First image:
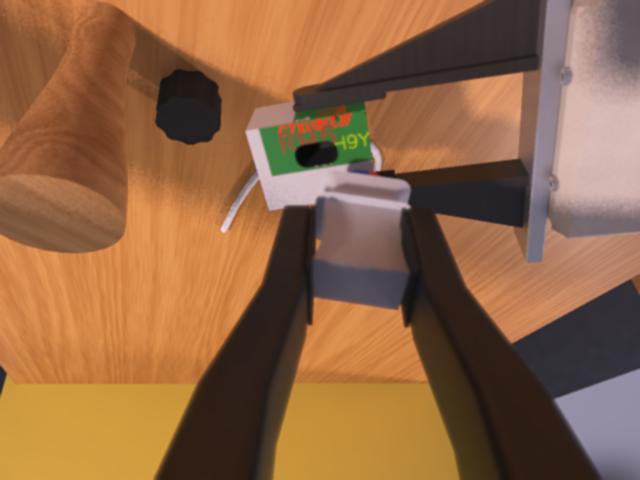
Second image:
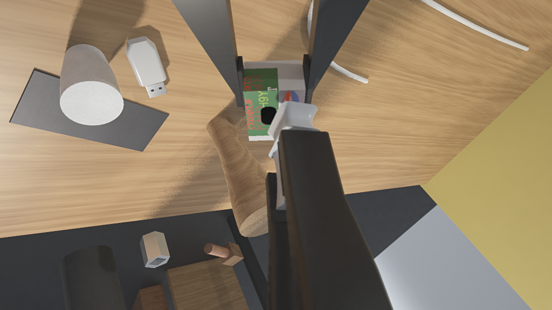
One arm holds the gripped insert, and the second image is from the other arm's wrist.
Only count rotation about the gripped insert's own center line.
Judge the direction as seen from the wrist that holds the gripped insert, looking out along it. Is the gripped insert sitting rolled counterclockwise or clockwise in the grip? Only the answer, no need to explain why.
Clockwise

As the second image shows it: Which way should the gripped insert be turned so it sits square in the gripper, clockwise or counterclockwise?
Counterclockwise

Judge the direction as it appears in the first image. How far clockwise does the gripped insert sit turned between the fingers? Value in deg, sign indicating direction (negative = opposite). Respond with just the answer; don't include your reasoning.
6

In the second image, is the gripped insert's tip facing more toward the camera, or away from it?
Away
